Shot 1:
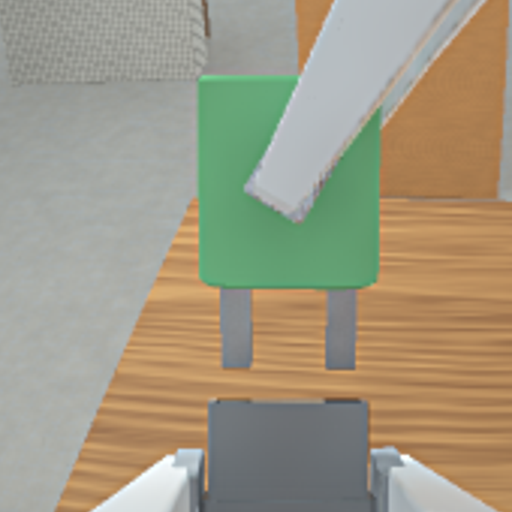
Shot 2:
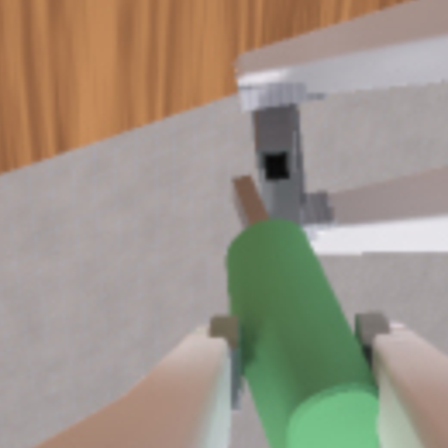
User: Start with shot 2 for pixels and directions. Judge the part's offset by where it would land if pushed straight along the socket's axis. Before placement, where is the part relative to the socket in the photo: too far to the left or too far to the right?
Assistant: It's too far to the left.

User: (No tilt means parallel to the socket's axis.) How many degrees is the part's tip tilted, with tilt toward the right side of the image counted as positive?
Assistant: -15°

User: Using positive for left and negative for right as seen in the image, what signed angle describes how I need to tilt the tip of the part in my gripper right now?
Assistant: -15°

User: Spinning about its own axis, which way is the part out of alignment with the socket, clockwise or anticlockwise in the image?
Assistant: It's out clockwise.

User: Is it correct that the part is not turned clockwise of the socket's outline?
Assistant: No

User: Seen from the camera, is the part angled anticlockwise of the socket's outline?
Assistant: No
